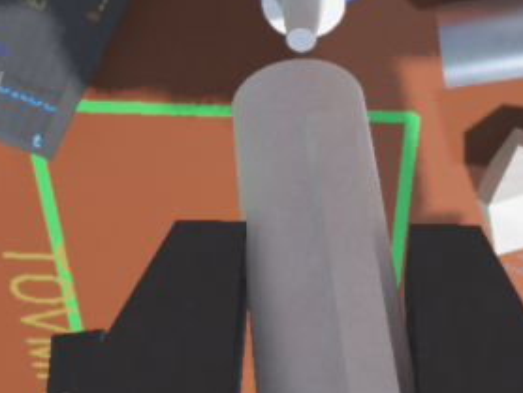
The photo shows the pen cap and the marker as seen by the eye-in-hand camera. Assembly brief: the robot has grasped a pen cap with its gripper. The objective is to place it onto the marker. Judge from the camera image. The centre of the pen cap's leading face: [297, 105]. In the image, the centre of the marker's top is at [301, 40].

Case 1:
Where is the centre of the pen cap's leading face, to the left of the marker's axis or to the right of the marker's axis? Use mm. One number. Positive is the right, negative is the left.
0.0
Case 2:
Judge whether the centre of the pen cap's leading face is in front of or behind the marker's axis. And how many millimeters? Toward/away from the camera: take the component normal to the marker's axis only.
Behind, 0.1 mm
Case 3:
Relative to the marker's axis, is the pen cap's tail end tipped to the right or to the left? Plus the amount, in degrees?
Right, 8 deg
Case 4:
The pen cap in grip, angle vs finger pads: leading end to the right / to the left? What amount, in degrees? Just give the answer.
Left, 7 deg
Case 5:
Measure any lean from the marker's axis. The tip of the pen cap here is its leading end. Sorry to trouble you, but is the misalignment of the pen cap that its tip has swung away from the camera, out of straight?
No
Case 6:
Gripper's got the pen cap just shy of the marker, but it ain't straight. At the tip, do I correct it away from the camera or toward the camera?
Away
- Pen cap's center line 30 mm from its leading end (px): [326, 323]
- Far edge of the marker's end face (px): [300, 51]
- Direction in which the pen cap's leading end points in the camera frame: [-0.11, -0.81, 0.57]
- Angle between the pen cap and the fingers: 11 deg
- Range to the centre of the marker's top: 13.6 cm
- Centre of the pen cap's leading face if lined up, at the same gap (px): [297, 104]
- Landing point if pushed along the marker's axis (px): [301, 40]
